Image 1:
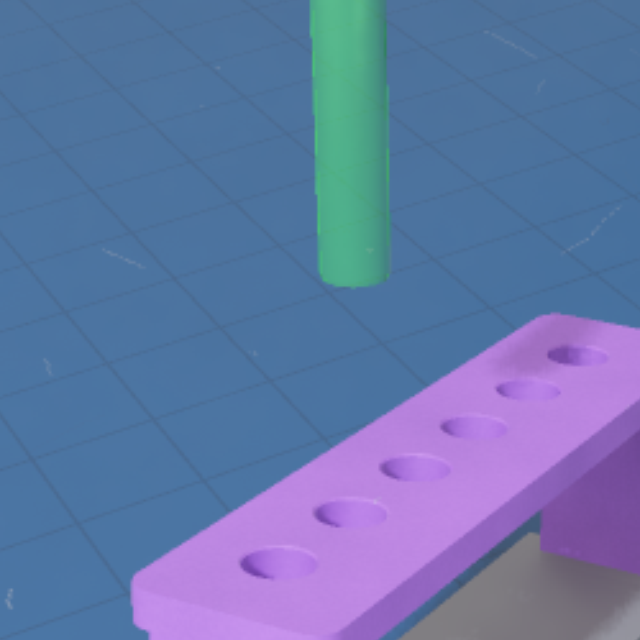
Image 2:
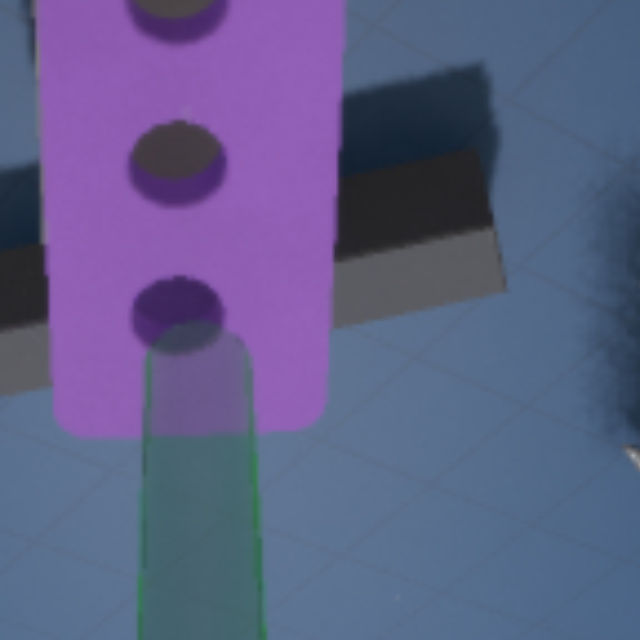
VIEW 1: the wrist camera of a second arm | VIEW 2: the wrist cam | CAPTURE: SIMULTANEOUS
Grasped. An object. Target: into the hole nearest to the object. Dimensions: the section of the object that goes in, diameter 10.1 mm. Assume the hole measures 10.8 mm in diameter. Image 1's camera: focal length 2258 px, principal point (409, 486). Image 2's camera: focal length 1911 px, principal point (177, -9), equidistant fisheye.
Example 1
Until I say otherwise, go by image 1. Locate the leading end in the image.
(355, 278)

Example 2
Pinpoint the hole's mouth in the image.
(350, 512)

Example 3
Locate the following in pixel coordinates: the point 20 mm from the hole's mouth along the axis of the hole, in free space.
(353, 385)

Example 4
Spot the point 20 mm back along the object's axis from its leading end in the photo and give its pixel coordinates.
(351, 138)

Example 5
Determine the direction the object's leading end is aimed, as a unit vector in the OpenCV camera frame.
[0.02, 0.93, 0.37]

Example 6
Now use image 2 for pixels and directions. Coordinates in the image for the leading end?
(198, 361)

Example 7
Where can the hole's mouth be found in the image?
(177, 164)

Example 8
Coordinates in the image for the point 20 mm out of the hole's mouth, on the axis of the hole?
(188, 264)

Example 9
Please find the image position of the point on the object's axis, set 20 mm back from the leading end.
(199, 497)

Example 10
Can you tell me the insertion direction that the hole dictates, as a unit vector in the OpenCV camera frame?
[-0.05, -0.42, 0.90]

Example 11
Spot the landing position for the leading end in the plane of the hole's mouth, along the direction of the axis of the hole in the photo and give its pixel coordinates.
(177, 167)

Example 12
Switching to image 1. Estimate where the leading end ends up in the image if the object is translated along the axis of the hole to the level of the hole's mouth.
(349, 513)

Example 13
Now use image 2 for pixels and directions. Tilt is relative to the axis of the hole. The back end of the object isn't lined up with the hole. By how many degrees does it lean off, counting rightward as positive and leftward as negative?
-3°

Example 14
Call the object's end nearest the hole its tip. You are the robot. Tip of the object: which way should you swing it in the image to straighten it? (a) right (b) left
b

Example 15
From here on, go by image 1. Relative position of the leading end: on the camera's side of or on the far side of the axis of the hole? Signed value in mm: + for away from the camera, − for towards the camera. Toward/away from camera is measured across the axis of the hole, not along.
-0.3
